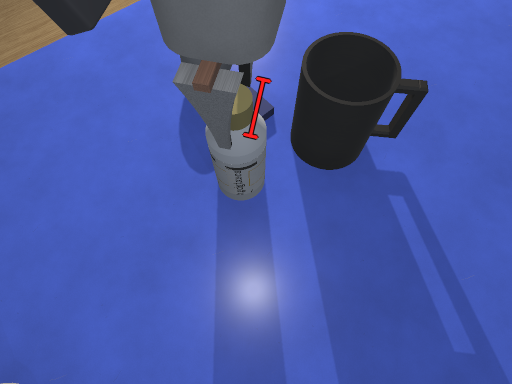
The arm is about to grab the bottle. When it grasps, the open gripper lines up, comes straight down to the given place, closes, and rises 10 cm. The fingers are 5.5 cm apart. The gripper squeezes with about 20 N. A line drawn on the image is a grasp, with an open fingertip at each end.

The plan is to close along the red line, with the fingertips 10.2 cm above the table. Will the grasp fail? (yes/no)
yes
